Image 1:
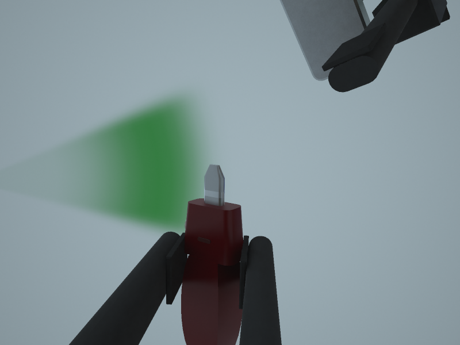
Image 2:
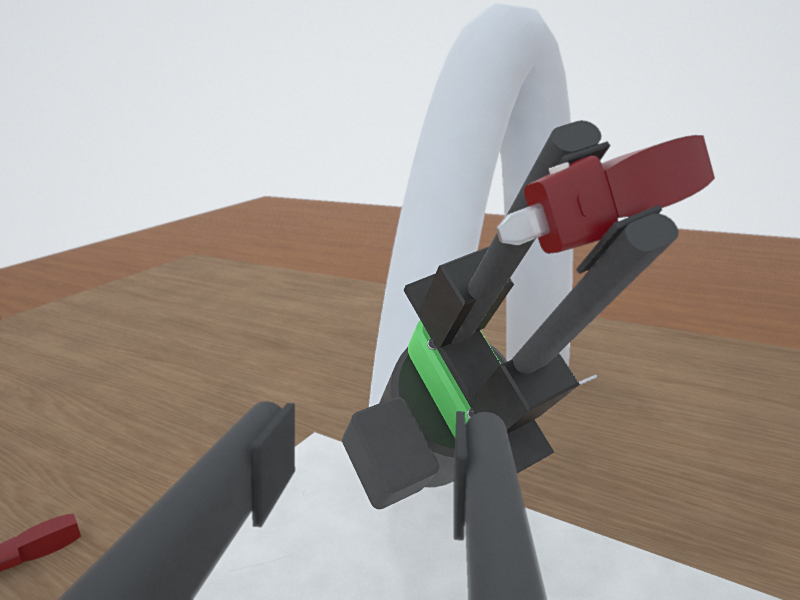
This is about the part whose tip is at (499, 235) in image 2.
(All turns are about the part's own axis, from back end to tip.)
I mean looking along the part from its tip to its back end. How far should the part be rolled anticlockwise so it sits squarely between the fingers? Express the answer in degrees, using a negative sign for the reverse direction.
29
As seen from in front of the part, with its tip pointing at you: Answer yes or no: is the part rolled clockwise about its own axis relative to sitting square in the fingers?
Yes
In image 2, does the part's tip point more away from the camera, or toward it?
Toward
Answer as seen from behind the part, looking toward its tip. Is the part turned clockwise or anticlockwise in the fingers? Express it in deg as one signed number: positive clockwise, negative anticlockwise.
-29
